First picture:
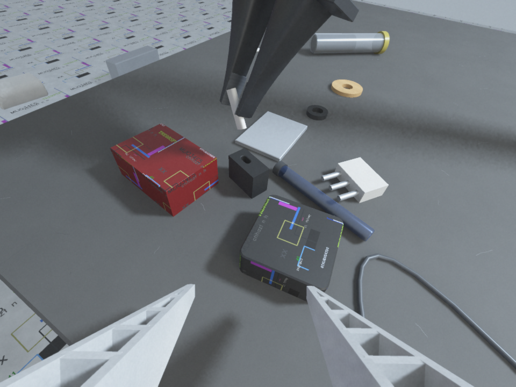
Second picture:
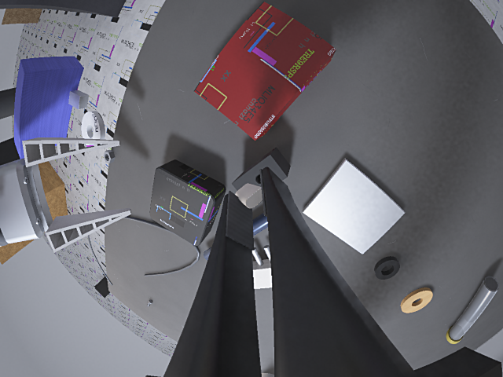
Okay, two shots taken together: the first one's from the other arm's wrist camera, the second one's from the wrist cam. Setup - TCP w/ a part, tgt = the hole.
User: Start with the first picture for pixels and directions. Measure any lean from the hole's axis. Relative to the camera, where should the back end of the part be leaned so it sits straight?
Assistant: Toward the camera

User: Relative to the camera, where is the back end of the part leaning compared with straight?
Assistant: Away from the camera

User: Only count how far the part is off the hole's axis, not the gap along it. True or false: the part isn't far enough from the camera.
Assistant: True

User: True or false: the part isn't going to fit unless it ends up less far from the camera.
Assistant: False

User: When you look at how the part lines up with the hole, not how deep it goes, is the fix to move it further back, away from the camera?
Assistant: Yes

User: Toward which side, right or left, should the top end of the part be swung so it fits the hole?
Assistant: right

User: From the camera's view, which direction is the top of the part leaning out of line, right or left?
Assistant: Left

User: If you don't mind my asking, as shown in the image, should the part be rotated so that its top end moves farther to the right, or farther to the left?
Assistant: Its top end should move 18° farther to the right.

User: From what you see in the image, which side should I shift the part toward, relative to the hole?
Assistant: The right
